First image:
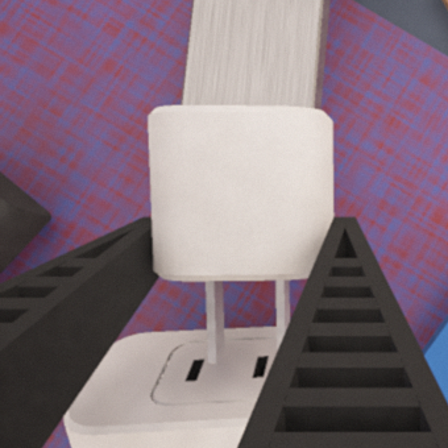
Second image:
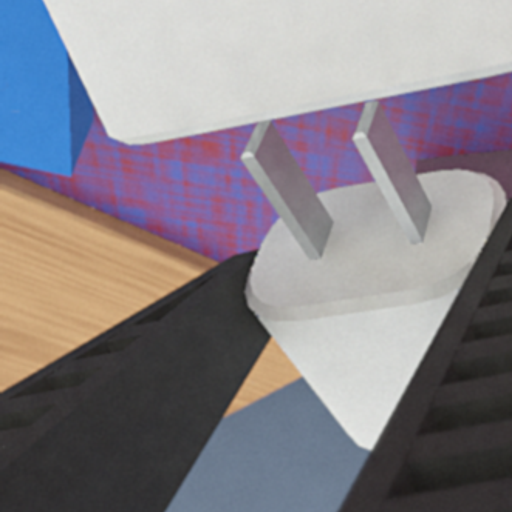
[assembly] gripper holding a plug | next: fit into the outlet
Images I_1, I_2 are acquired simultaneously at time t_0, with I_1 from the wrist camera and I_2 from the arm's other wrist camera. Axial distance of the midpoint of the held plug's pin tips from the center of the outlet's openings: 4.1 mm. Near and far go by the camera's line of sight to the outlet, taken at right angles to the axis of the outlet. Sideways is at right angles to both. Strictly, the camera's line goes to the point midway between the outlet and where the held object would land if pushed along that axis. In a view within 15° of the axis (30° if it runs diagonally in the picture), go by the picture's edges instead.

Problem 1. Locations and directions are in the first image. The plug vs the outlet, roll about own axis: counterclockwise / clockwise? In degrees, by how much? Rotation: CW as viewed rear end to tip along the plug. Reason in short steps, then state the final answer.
Across its tip, its midline runs from (212, 359) to (288, 358)
Matched to the outlet, that would run from (212, 359) to (288, 357)
So it's rolled about 1° clockwise
=> Clockwise, 1°
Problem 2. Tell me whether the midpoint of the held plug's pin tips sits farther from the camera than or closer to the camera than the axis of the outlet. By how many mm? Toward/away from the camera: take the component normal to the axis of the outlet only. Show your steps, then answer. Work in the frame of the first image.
The first image: tip at (250, 358), outlet at (228, 368)
The second image: tip at (308, 126), outlet at (351, 73)
Let g be the gap along the axis, d the offset away from the first image's camera, and s the offset to the right in the first image
s ≈ 4.4 mm
In the first image it looks 0.9 mm out along the axis: 0.82 g + 0.57 d - 0.01 s = 0.9
In the second image it looks 4.1 mm out along the axis: 0.99 g - 0.12 d - 0.1 s = 4.1
Solving: g = 4.1 mm, d = -4.2 mm
=> Closer, 4.2 mm
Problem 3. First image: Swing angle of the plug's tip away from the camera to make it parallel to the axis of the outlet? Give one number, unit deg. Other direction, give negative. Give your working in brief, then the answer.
If it were straight, the plug would be seen about 55° from end-on
It's seen about 75° from end-on
Its rear end leans 75 - 55 = 20° farther from the camera, so its tip points closer to the camera
=> +20
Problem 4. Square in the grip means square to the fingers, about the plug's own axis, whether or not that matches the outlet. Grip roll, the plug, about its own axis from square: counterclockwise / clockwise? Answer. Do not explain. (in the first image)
Counterclockwise
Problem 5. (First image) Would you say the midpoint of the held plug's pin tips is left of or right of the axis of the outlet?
Right
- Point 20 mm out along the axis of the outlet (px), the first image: (213, 279)
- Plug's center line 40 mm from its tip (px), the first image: (245, 147)
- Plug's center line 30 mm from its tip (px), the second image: (415, 307)
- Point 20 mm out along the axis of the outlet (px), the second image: (411, 239)
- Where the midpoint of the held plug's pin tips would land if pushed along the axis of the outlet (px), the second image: (294, 90)
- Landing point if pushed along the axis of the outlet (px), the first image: (253, 376)
